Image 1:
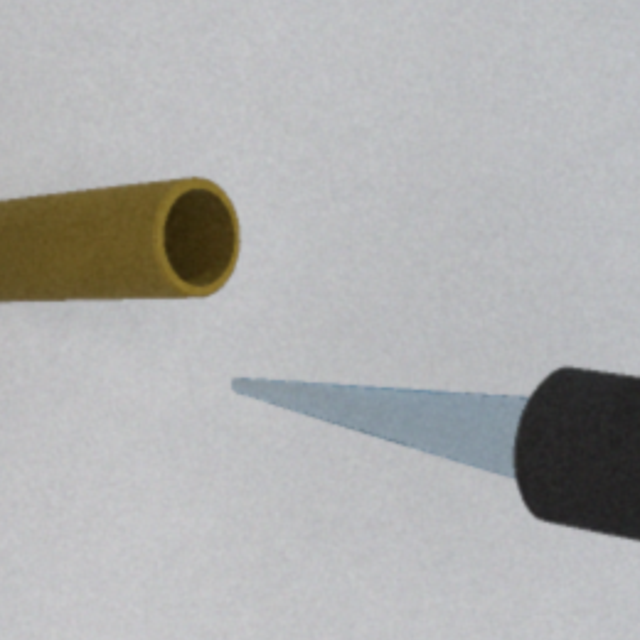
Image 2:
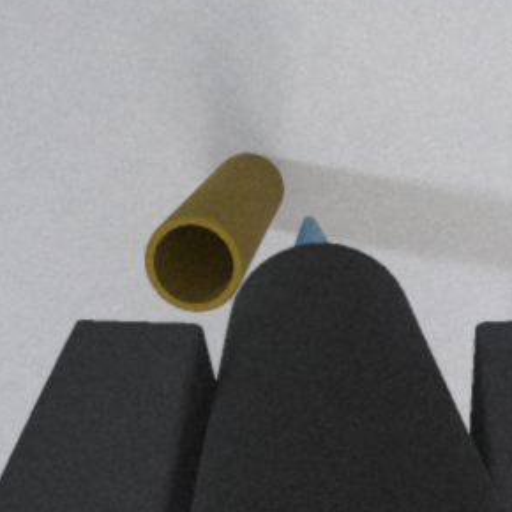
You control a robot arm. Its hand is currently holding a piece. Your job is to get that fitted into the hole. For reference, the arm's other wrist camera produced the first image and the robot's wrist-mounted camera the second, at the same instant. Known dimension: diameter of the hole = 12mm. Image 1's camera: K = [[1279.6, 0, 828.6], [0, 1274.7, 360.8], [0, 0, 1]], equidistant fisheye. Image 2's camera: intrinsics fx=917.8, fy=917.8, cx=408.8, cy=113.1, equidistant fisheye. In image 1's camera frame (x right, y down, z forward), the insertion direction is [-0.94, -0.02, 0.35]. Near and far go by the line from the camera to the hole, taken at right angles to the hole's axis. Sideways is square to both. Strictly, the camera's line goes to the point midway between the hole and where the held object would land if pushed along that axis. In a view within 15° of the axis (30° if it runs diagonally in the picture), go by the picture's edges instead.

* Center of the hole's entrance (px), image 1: (199, 237)
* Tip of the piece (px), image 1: (236, 384)
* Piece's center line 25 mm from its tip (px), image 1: (387, 413)
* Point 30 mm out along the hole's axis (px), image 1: (381, 226)
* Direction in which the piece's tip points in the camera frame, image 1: [-0.94, -0.12, 0.33]
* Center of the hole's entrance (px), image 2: (193, 264)
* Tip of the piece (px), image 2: (309, 222)
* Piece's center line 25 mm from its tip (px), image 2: (314, 267)
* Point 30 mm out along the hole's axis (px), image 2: (142, 336)
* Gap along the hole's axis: 2.2 mm
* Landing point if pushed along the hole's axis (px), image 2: (310, 219)
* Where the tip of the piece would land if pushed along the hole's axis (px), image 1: (224, 384)

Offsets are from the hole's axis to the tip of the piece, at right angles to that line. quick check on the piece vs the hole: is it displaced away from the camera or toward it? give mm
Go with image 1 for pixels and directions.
away from the camera, 4.2 mm

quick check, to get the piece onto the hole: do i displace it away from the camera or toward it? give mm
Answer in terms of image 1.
toward the camera, 4.2 mm

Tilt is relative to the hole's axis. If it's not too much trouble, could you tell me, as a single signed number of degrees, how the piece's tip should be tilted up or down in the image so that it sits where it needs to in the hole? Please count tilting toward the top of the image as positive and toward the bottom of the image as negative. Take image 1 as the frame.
-6°

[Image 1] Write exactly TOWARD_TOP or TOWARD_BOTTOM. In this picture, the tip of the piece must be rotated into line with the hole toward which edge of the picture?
TOWARD_BOTTOM
